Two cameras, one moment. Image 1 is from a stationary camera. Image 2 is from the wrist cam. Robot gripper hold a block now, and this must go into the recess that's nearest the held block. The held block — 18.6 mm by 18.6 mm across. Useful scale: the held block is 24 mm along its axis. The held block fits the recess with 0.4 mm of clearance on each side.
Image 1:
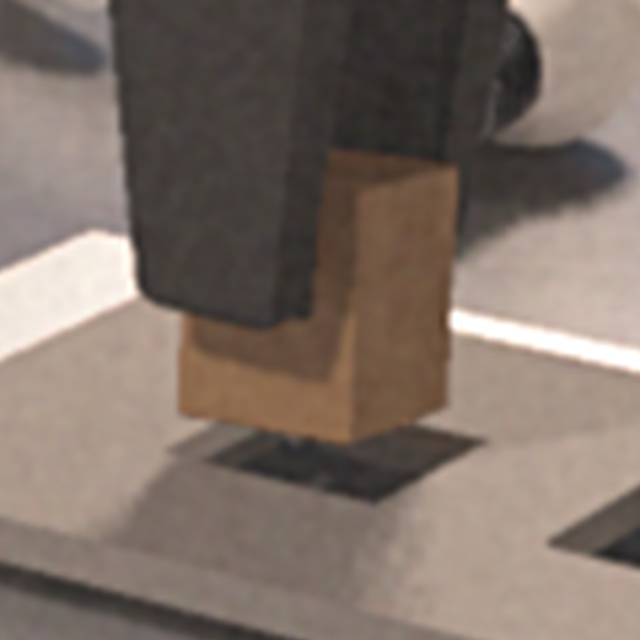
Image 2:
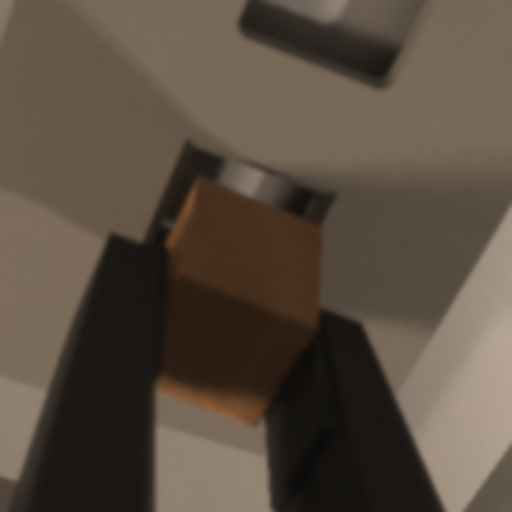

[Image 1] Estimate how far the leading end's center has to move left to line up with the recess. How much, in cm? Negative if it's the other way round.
-0.1
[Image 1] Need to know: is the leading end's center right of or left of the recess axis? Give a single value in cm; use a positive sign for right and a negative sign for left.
-0.1
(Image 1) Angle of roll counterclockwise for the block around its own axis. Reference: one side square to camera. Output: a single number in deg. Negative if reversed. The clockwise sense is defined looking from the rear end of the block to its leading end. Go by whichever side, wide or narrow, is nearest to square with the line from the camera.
-30
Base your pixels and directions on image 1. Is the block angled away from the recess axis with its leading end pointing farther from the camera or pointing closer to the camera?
Closer
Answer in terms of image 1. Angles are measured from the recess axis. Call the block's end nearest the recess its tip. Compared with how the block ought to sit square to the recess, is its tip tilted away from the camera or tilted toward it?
Toward it
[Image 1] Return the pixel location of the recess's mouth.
(325, 446)
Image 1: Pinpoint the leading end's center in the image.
(313, 414)
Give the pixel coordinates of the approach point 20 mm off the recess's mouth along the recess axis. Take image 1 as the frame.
(337, 246)
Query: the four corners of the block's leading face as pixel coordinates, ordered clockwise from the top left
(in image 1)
(176, 417), (277, 383), (448, 411), (350, 446)
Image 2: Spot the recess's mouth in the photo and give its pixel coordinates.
(232, 231)
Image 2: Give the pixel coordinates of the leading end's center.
(234, 250)
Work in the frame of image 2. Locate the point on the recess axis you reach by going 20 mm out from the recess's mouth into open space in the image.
(234, 308)
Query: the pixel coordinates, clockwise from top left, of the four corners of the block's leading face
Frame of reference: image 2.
(199, 174), (322, 226), (267, 322), (150, 275)
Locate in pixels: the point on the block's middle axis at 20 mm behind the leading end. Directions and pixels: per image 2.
(221, 335)
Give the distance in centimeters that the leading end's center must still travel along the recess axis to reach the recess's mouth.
0.3 cm
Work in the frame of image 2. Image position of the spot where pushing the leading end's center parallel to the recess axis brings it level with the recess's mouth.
(234, 239)
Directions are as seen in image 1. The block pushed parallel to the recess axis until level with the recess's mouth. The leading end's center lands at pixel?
(311, 445)
